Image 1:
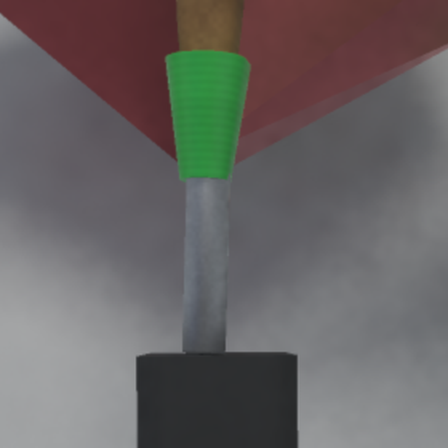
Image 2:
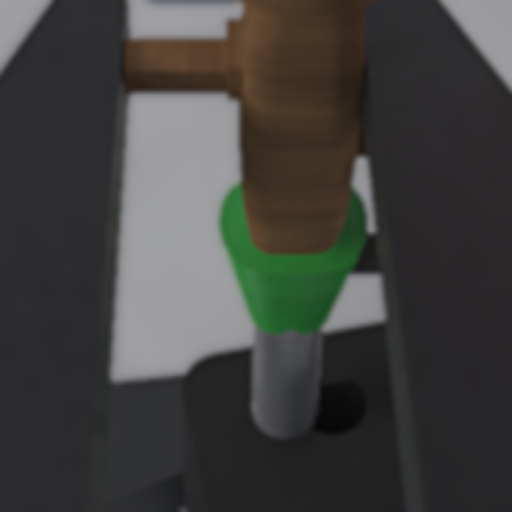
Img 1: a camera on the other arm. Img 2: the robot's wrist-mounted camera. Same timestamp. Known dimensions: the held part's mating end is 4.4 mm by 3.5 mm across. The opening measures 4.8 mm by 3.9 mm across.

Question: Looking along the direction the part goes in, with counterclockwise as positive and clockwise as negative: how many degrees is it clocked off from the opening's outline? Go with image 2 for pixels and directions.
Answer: -11°

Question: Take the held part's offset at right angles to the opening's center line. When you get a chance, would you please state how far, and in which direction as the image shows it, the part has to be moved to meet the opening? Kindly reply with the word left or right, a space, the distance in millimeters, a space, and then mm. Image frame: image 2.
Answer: right 3.2 mm

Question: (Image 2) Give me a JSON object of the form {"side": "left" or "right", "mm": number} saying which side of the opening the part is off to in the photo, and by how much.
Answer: {"side": "left", "mm": 3.2}

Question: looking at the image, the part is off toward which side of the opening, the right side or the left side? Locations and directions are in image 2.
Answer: the left side

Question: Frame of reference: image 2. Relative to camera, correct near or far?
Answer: Far

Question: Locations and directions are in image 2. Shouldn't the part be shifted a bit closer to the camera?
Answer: No

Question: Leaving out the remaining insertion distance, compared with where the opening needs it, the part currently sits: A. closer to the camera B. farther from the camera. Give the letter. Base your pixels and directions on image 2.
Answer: A

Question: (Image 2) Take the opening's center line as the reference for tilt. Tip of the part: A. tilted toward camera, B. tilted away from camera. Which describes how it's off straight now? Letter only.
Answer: B

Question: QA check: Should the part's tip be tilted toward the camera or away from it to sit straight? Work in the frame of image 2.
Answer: The tip should be tilted 2° toward the camera.
